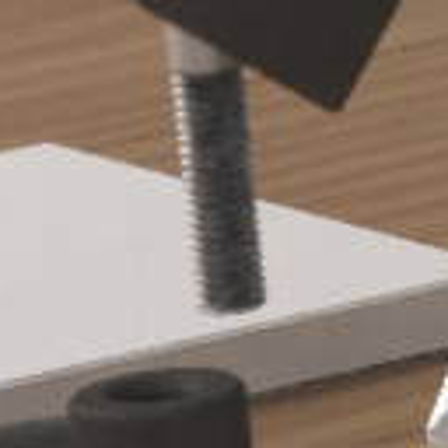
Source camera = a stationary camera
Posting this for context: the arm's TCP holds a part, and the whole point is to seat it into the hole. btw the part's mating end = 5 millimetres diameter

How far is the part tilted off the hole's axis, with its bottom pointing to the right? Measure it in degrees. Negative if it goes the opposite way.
-1
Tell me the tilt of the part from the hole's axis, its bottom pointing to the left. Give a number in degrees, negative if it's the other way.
1
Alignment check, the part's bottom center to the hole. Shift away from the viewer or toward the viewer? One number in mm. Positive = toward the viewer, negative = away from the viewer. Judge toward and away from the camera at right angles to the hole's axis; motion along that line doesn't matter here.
6.5
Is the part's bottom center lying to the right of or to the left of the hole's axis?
right
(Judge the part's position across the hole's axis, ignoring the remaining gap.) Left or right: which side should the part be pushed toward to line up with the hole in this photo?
left
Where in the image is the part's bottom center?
(232, 306)
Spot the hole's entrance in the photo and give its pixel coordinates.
(155, 389)
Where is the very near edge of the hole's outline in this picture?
(156, 398)
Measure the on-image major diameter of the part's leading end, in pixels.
71
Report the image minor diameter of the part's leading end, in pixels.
19
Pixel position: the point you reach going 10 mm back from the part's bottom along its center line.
(216, 161)
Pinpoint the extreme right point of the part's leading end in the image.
(267, 302)
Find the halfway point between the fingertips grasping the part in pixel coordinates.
(184, 28)
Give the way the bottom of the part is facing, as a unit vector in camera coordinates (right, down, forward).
[0.09, 0.93, 0.36]
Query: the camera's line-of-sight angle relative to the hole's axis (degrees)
76
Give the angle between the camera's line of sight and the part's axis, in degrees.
75
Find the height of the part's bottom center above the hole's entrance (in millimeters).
3.5
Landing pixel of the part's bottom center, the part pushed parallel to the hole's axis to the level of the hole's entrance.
(238, 356)
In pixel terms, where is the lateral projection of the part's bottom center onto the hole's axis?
(149, 338)
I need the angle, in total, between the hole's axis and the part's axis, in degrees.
2
